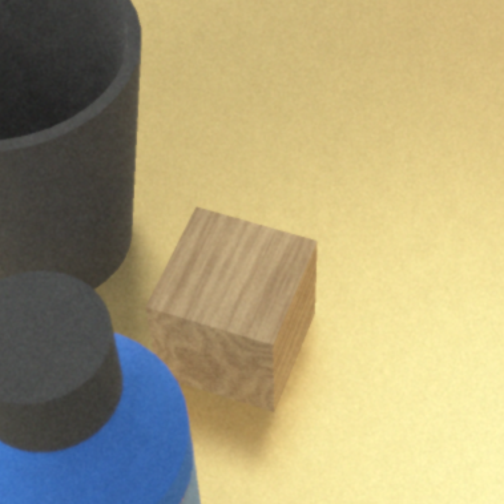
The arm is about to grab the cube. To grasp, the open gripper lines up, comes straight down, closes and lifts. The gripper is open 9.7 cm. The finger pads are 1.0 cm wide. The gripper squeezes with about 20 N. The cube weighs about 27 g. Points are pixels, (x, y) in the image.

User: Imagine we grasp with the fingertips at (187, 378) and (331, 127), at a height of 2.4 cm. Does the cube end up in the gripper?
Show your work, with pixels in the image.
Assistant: Way in: clear.
The fingers overlap it by 1.2 cm from their tips.
Width at the pads: 3.5 cm
Once gripped, the pads press on it head-on.
Weight: about 27 g
Center of mass: (235, 310), 0.0 cm horizontally from the middle of where it's gripped
The pads can hold that.
Answer: Yes
